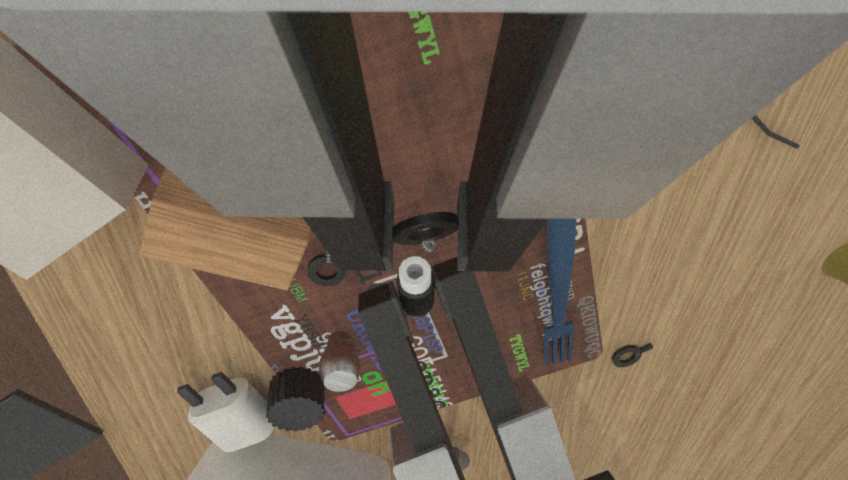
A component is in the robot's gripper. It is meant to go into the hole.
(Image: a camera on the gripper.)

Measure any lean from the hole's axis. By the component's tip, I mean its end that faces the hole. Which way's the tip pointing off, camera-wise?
Away from the camera.
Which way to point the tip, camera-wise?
Toward the camera.
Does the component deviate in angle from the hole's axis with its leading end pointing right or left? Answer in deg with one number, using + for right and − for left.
3
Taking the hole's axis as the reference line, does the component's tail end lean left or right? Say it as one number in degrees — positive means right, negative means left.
-3
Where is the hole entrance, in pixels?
[414, 270]
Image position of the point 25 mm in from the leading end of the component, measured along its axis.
[424, 223]
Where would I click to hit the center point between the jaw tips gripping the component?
[425, 235]
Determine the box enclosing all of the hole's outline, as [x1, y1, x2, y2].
[406, 263, 423, 278]
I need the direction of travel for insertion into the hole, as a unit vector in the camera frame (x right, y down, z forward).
[0.01, 0.42, 0.91]
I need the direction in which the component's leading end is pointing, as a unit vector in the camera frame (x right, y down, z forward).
[0.07, 0.25, 0.97]
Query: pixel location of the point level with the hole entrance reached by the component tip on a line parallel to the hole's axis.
[429, 271]
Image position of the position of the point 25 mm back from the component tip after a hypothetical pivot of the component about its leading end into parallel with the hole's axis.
[428, 209]
